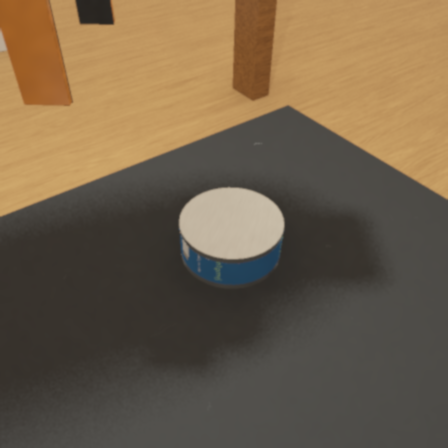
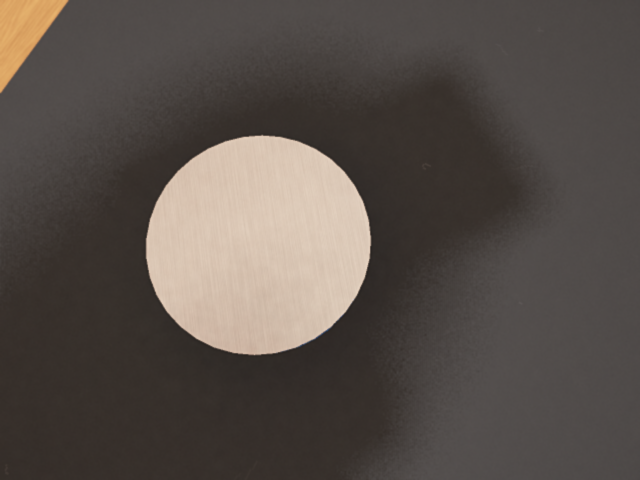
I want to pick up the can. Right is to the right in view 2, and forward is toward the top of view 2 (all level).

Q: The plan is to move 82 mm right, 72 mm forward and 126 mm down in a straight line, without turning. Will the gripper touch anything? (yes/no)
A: no
